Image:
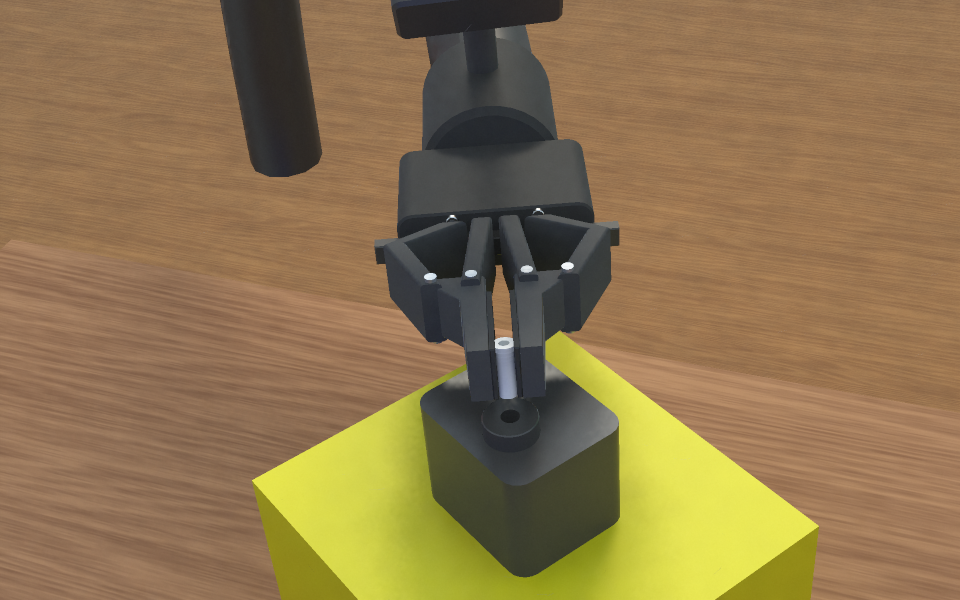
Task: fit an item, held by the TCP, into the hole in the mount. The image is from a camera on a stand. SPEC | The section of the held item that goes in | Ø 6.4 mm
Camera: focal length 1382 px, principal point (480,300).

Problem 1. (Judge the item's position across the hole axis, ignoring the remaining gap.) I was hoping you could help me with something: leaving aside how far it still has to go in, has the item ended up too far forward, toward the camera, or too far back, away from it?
back
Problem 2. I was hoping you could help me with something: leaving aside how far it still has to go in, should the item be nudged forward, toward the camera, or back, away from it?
forward
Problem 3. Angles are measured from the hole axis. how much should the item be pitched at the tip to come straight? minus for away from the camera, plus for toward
-12°
